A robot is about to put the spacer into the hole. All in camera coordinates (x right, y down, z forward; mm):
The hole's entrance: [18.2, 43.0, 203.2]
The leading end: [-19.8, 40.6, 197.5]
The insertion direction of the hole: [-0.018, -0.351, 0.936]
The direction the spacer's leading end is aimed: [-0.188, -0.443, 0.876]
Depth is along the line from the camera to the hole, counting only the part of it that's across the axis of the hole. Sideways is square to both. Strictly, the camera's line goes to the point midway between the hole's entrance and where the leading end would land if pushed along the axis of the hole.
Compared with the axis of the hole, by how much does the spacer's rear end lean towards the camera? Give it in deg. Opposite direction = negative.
-6
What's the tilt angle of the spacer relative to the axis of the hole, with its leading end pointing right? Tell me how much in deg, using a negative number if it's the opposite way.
-10
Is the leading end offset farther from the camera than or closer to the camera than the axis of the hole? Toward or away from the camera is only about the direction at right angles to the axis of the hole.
closer
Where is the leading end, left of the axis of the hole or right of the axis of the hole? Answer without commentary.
left
